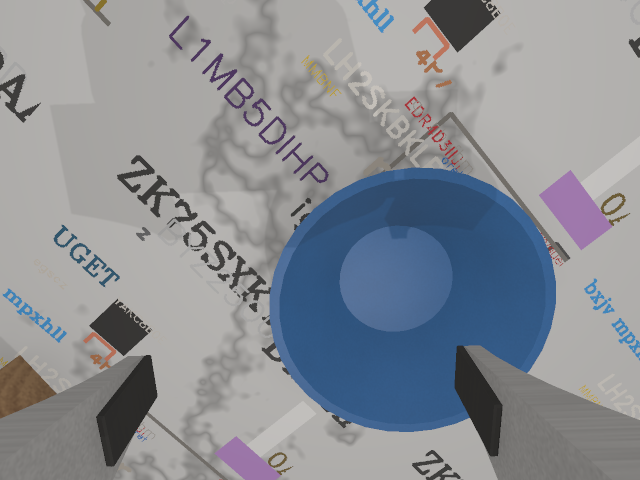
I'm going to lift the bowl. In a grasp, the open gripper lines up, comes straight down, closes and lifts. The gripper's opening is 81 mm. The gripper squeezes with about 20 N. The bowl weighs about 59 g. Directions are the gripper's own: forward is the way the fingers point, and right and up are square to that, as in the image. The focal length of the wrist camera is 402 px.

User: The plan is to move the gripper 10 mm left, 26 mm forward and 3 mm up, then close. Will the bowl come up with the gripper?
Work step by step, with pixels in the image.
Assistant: Open fingertips: (154, 323) and (399, 315)
Their height above the table: 41 mm
Way in: clear.
Between the pads: nothing. They close 6 mm short of it.
Answer: No
